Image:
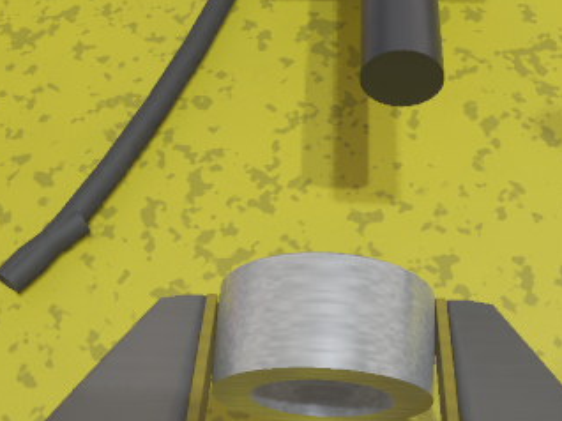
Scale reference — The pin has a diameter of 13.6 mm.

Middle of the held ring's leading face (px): (327, 295)
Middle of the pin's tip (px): (402, 79)
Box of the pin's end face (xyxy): [359, 50, 444, 106]
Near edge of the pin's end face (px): (403, 50)
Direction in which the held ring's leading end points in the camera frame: [0.04, -0.96, 0.29]
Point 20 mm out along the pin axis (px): (405, 180)
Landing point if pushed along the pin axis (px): (333, 69)
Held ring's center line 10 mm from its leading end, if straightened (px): (325, 365)
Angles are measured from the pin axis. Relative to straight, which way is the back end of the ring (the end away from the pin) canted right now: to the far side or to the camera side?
Far side
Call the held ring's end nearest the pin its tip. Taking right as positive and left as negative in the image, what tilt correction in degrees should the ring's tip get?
-2°
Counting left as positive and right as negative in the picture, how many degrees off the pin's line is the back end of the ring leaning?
2°
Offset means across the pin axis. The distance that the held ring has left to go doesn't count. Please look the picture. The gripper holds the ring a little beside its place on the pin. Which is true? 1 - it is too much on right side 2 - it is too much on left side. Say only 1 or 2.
2
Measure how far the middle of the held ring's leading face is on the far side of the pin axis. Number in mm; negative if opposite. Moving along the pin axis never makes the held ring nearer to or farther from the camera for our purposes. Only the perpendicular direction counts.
-2.4
